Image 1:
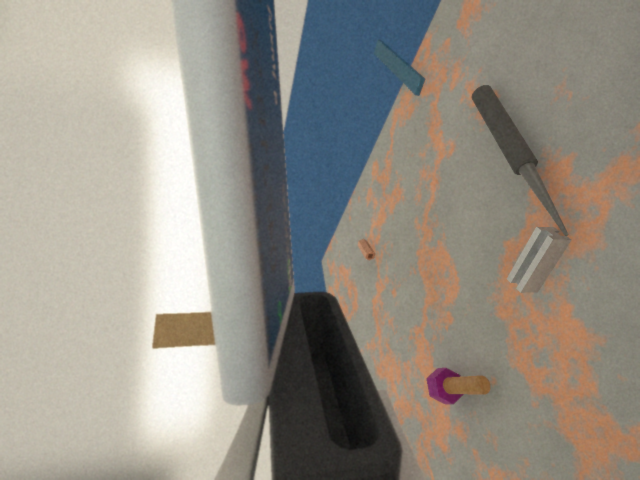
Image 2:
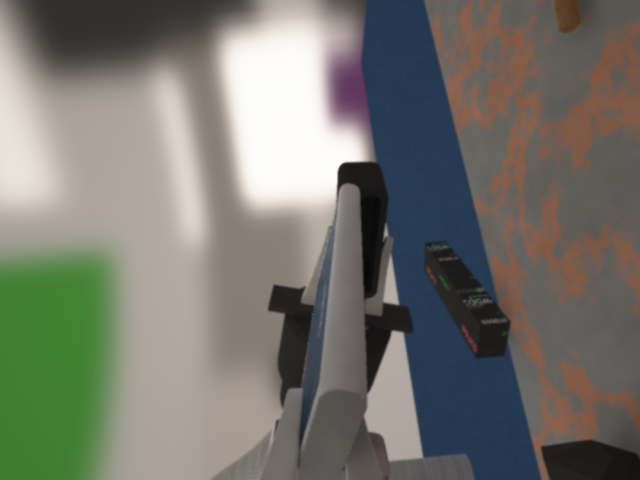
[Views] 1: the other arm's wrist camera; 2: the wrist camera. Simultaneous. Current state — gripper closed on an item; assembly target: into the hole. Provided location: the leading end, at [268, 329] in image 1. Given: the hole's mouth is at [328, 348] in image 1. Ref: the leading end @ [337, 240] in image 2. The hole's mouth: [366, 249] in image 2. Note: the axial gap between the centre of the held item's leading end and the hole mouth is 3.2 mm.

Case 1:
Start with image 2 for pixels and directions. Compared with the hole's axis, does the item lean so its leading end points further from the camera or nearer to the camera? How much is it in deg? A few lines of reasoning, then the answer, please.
Leading end at [337, 240]
50 mm back along its center line: [332, 294]
If it were straight, that would be at [337, 303]
The difference has a component of 8.7 px nearer to the camera
At about 1.71 px/mm, that's 8.7 / 1.71 = 5.1 mm
Its back end leans asin(5.1 / 50) = 6° that way, so its leading end points further from the camera
Answer: 6 deg further
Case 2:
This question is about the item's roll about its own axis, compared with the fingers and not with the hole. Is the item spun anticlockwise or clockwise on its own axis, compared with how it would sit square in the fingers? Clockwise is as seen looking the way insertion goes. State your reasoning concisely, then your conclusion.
Across its leading end, its midline runs from [328, 238] to [346, 242]
Square in the fingers, that would run from [327, 240] to [346, 240]
So it's rolled about 11° clockwise
Answer: clockwise
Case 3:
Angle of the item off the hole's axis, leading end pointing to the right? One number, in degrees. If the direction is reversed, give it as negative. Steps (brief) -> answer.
Leading end at [337, 240]
50 mm back along its center line: [332, 294]
If it were straight, that would be at [337, 303]
The difference has a component of 3.8 px to the left
At about 2.3 px/mm, that's 3.8 / 2.3 = 1.7 mm
Its back end leans asin(1.7 / 50) = 2° that way, so its leading end points to the right
Answer: 2
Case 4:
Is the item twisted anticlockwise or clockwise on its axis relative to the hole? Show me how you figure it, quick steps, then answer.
Across its leading end, its midline runs from [328, 238] to [346, 242]
Matched to the hole, that would run from [327, 240] to [346, 240]
So it's rolled about 11° clockwise
Answer: clockwise
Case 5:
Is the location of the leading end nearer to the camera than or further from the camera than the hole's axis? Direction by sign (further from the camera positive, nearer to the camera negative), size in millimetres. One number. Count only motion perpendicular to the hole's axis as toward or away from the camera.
-9.3
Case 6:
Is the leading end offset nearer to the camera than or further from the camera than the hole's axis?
nearer
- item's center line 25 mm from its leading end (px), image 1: [261, 248]
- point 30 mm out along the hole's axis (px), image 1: [330, 251]
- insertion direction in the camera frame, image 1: [-0.01, 0.95, 0.32]
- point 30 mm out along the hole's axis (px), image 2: [370, 283]
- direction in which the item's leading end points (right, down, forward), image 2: [0.08, -0.47, 0.88]
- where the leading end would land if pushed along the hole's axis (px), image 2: [337, 237]
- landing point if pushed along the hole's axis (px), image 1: [268, 338]
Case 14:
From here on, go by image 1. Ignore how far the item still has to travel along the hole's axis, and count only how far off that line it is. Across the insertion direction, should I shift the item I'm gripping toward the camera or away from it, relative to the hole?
I should shift it toward the camera.
